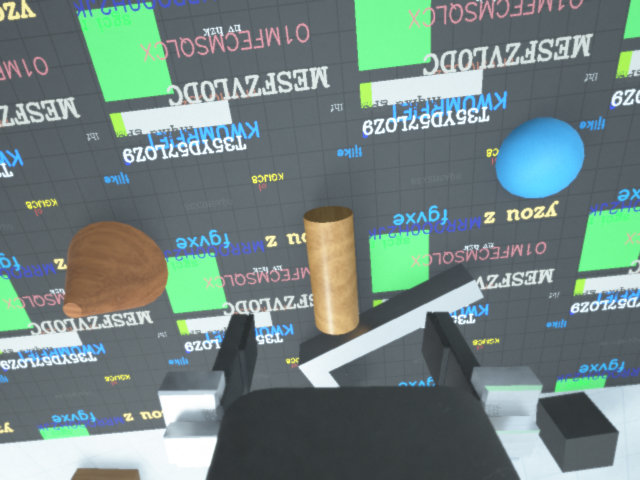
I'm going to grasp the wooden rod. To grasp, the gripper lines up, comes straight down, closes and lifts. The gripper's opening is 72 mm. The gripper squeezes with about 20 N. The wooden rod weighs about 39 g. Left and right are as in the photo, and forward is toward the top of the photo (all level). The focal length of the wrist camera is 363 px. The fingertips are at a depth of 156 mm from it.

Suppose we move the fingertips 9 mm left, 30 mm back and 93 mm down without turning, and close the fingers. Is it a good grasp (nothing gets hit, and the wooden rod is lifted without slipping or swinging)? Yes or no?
Yes

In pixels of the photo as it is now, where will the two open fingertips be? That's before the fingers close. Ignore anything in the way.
(265, 284) and (368, 283)

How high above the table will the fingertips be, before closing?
15 mm
